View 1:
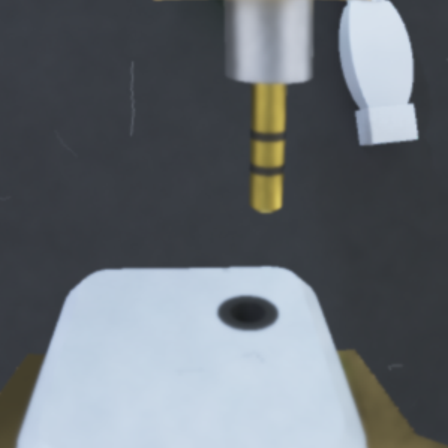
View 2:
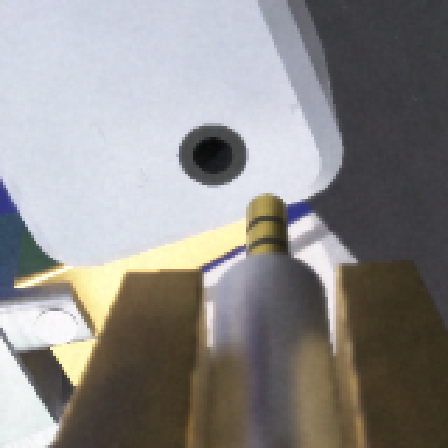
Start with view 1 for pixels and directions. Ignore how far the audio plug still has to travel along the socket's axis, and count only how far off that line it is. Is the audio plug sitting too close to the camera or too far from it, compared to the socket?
Too far
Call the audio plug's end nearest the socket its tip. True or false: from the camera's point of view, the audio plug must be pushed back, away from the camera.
False
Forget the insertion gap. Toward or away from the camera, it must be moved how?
Toward the camera
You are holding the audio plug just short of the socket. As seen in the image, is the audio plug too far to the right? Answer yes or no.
Yes
